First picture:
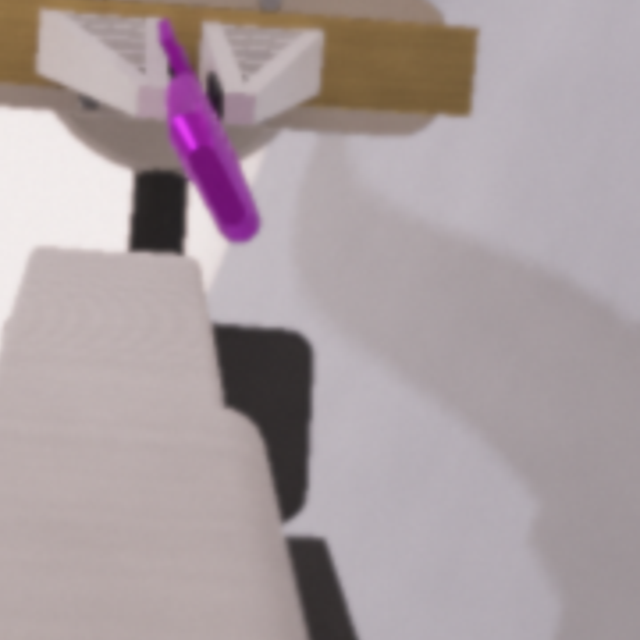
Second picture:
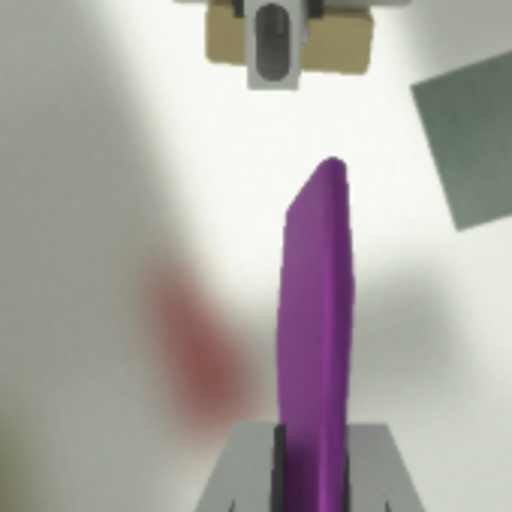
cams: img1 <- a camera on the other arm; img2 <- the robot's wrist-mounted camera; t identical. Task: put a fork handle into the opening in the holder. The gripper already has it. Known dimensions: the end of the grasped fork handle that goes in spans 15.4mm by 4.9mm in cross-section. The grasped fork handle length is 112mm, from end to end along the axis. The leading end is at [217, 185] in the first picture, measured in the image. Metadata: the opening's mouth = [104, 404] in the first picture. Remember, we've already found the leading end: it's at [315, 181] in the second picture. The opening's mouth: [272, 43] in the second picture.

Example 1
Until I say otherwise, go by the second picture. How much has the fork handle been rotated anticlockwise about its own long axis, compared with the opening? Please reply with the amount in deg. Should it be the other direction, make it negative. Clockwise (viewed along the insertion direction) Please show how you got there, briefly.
Across its leading end, its midline runs from [308, 177] to [322, 185]
Matched to the opening, that would run from [307, 181] to [324, 181]
So it's rolled about 32° clockwise
So: -32
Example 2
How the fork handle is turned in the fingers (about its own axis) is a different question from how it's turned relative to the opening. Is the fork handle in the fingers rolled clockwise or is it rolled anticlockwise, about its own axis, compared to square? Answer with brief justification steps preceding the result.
Across its leading end, its midline runs from [308, 177] to [322, 185]
Square in the fingers, that would run from [307, 181] to [324, 181]
So it's rolled about 32° clockwise
So: clockwise
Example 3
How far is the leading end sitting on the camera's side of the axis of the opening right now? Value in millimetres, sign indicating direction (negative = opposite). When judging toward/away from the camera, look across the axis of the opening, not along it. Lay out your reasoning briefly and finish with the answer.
Leading end at [315, 181], opening at [272, 43]
Gap along the axis ≈ 50.7 mm
Pushed straight in, it lands at [316, 73]
Its miss has a component of 26.4 px further from the camera
Scale that way ≈ 4.22 px/mm
Offset = 26.4 / 4.22 = 6.3 mm
So: -6.3
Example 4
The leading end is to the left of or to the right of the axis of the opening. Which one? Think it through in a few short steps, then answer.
Leading end at [315, 181], opening at [272, 43]
Gap along the axis ≈ 50.7 mm
Pushed straight in, it lands at [316, 73]
Its miss has a component of 46.3 px to the right
Scale that way ≈ 4.45 px/mm
Offset = 46.3 / 4.45 = 10.4 mm
So: right
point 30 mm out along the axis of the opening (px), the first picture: [112, 296]
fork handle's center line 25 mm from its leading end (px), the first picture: [207, 146]
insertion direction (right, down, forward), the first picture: [0.02, 0.05, -1.00]
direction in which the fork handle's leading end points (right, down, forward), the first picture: [0.02, 0.05, -1.00]
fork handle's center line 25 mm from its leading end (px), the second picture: [314, 265]
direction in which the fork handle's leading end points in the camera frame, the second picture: [-0.01, -0.48, 0.88]
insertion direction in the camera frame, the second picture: [-0.01, -0.48, 0.88]
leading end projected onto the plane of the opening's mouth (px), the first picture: [252, 319]
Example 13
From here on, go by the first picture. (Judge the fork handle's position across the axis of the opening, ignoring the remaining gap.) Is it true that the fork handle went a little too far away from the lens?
No
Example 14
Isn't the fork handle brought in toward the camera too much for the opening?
Yes
